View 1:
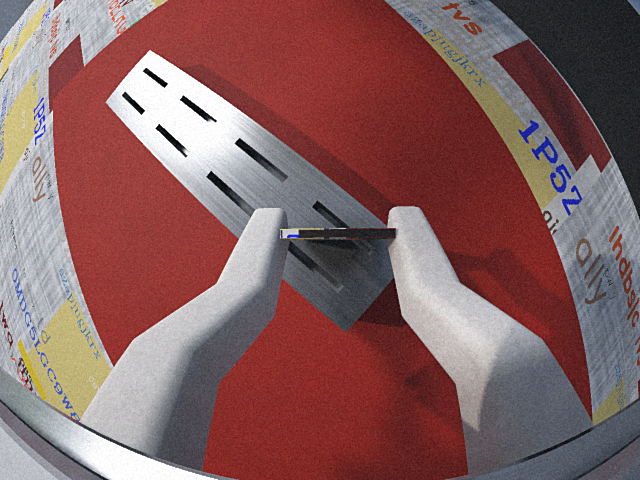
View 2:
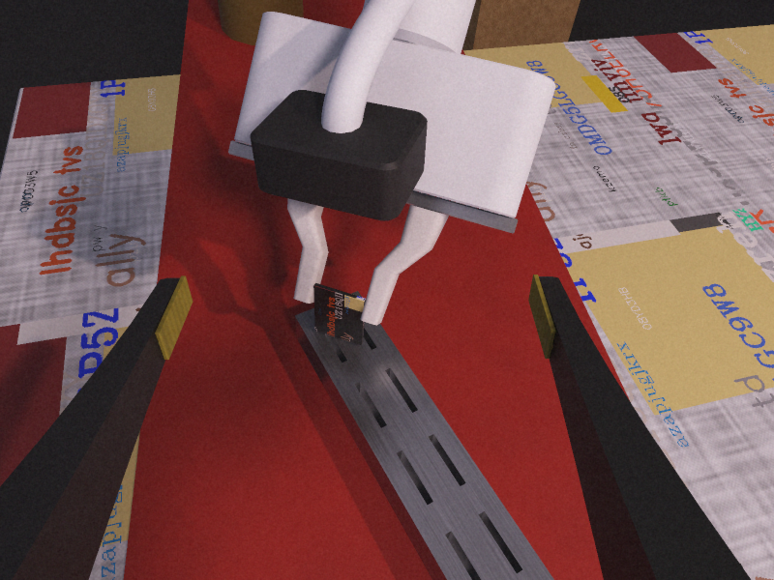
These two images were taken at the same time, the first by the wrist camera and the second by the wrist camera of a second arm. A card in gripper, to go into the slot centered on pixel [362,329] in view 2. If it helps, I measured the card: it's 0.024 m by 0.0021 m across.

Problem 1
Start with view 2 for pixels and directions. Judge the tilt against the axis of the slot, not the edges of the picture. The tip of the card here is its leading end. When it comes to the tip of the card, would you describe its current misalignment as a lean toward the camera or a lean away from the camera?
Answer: Toward
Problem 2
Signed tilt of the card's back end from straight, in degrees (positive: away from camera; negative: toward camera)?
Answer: +3°
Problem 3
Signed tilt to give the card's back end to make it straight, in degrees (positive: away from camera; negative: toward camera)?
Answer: -3°
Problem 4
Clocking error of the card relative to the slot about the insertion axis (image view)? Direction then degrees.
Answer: CCW 41 deg
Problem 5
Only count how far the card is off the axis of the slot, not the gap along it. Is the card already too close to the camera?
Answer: Yes
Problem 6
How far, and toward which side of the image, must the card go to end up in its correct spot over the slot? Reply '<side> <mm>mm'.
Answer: right 11.2mm
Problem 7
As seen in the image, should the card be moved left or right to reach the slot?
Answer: Right
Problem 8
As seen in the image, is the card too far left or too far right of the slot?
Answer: Too far left
